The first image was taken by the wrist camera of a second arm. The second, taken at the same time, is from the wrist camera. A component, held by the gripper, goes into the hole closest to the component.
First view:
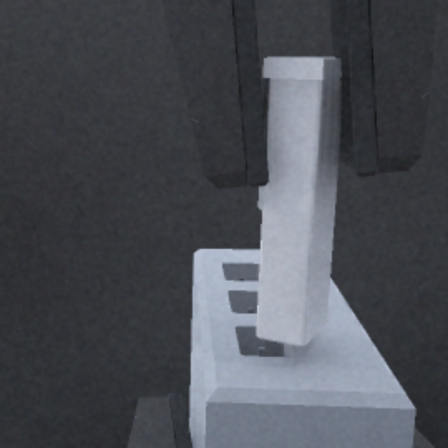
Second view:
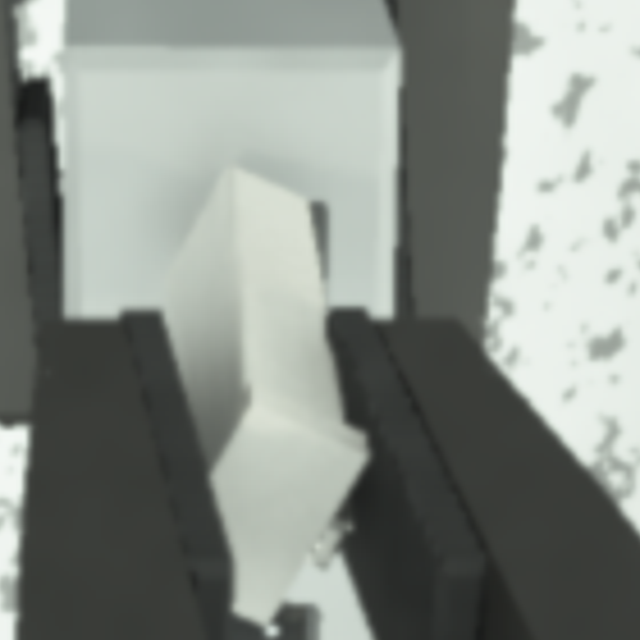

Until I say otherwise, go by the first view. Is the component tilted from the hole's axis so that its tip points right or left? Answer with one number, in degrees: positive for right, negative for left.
-0.4
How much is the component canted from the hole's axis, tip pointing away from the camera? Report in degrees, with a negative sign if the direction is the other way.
-0.5
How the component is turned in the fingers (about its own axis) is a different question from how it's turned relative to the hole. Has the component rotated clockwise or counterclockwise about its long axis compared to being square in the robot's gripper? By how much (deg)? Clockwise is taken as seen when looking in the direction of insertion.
clockwise, 23.6°
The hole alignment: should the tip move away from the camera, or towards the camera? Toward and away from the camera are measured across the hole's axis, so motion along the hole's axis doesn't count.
away
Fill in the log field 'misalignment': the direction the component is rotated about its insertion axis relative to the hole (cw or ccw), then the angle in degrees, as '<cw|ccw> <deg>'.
cw 25.8
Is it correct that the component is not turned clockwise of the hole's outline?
No
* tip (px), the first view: (292,331)
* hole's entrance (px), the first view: (263,340)
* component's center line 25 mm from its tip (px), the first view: (306,104)
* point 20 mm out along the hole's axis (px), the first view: (271,169)
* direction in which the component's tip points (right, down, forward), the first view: [-0.01, 0.98, 0.21]
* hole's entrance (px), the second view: (278,270)
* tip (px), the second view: (235,241)
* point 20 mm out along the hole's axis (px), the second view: (303,438)
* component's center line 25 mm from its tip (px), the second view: (255,463)
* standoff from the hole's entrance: 2 mm
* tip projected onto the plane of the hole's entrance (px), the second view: (234,224)
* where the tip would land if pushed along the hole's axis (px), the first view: (291,351)
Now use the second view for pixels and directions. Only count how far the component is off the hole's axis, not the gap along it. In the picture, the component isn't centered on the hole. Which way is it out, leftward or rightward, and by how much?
Leftward, 2 mm
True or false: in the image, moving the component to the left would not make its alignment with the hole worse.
False
